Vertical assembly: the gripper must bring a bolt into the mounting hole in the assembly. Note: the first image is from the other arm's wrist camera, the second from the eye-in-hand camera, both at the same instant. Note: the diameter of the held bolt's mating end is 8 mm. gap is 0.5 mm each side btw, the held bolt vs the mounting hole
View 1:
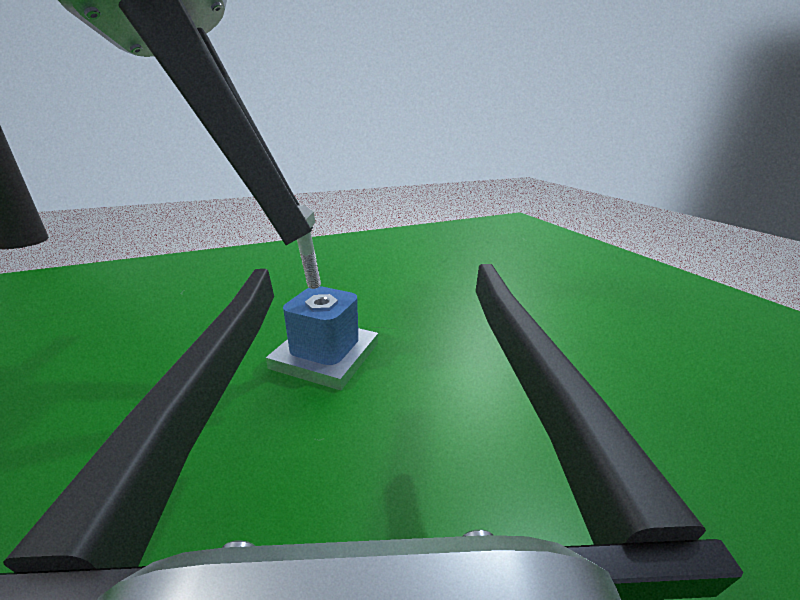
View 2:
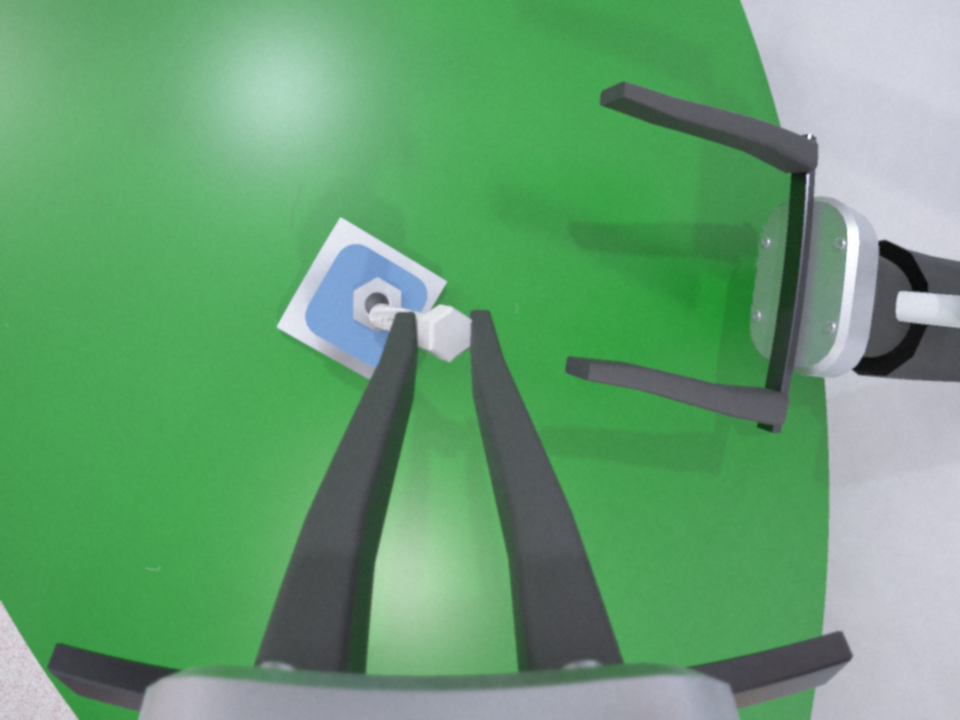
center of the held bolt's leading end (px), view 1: (314, 284)
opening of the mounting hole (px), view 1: (321, 300)
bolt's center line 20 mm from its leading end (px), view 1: (308, 258)
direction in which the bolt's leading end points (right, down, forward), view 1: [-0.01, 0.70, 0.71]
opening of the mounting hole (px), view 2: (377, 304)
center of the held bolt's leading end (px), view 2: (380, 315)
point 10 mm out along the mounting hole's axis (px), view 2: (379, 305)
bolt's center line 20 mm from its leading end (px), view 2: (404, 322)
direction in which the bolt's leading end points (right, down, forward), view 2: [-0.53, -0.17, 0.83]
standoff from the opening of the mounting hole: 11 mm
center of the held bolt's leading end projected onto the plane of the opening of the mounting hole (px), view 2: (377, 314)
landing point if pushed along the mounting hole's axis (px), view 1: (315, 301)
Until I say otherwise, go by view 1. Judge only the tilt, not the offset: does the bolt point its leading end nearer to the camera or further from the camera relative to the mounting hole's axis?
further
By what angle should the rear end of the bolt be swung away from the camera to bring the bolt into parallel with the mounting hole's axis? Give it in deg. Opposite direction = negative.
17.0
